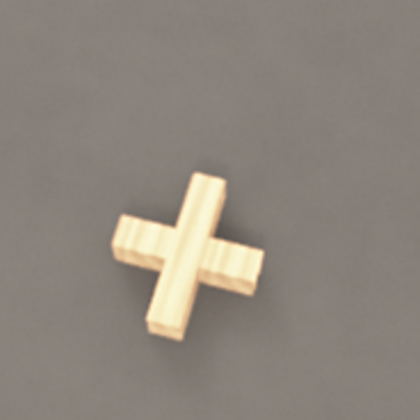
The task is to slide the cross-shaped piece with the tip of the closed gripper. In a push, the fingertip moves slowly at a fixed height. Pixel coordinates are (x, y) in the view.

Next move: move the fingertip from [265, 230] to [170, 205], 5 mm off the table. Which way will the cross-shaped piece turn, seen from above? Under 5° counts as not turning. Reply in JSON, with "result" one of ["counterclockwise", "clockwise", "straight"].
{"result": "counterclockwise"}
